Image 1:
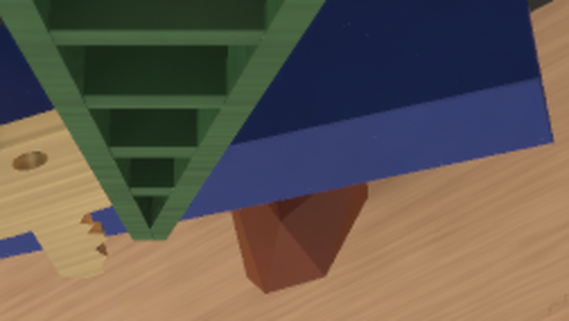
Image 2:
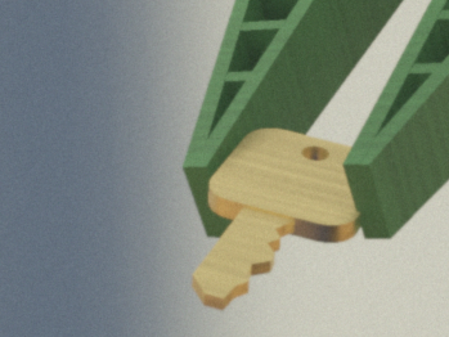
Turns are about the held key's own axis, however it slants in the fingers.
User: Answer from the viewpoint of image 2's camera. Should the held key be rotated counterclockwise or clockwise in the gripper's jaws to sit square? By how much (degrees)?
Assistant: Counterclockwise, 18 deg
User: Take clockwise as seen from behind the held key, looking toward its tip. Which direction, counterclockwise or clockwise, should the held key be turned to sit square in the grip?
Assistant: Clockwise
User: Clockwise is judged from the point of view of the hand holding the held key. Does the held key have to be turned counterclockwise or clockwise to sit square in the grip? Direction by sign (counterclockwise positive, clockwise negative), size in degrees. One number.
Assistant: -18
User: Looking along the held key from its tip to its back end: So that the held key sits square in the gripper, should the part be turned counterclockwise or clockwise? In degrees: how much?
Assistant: Counterclockwise, 18 deg
